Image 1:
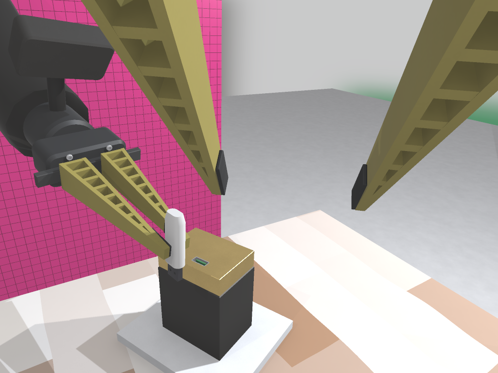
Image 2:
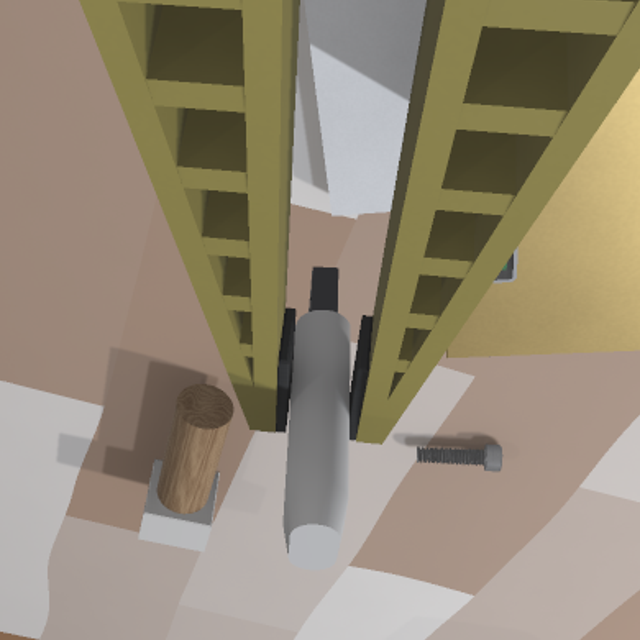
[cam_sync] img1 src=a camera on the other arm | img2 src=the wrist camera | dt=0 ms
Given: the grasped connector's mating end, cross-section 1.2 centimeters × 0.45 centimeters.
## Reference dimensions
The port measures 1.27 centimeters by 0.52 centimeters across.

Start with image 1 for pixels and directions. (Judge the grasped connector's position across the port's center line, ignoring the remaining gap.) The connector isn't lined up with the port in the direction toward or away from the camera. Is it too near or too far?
Too near
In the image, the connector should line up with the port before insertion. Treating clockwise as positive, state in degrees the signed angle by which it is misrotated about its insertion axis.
+10°
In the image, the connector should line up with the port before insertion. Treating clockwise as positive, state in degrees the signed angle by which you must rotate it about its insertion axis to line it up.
-10°
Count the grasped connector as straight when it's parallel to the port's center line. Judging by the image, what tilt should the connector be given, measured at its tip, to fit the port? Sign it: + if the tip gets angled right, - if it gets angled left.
3°
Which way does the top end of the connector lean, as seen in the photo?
Right
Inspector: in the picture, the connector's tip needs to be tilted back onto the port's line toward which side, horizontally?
Right
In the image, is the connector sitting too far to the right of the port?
No
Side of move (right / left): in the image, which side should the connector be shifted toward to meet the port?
Right
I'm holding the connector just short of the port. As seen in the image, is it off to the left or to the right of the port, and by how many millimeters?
To the left, 19.1 mm
